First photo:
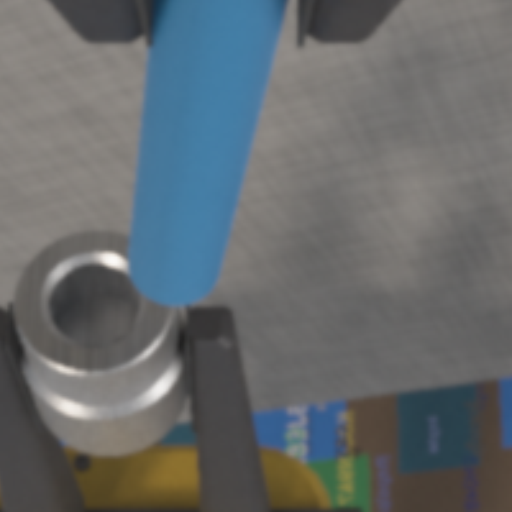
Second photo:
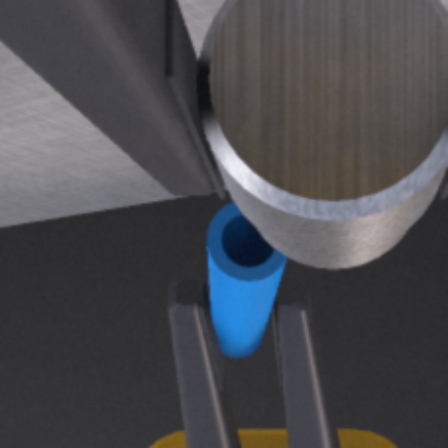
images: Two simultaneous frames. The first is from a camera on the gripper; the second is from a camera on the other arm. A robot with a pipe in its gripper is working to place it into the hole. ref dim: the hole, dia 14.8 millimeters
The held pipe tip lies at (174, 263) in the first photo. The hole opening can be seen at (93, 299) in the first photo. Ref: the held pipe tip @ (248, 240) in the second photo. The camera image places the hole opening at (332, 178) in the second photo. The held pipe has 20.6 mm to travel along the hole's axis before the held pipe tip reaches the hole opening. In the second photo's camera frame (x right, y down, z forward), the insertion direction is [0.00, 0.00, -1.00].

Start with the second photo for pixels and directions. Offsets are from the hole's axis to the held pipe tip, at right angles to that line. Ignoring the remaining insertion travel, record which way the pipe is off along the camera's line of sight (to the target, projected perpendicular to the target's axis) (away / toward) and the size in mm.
Toward, 1.7 mm
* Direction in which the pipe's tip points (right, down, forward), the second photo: [0.12, -0.02, -0.99]
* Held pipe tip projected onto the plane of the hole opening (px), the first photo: (179, 323)
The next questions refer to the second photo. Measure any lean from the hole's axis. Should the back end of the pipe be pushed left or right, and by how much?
Right, 7°
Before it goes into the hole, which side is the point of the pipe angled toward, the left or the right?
It's angled toward the right.
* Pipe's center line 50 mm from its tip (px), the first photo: (210, 56)
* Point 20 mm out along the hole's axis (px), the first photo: (80, 239)
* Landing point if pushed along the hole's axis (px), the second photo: (236, 208)
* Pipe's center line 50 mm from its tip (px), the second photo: (242, 295)
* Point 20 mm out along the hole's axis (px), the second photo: (332, 213)
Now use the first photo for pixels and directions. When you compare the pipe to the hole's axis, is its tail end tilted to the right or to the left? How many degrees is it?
Right, 6°
